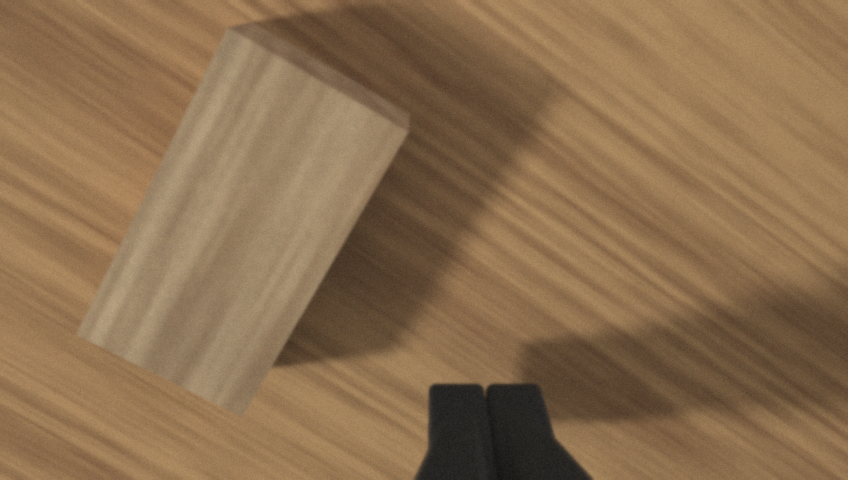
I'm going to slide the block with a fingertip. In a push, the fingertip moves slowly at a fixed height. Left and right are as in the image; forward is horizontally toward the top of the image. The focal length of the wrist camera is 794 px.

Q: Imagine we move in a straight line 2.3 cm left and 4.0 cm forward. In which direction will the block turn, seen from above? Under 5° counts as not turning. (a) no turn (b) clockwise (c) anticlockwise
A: c

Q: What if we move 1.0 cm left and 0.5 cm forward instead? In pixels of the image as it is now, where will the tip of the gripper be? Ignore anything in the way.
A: (418, 394)
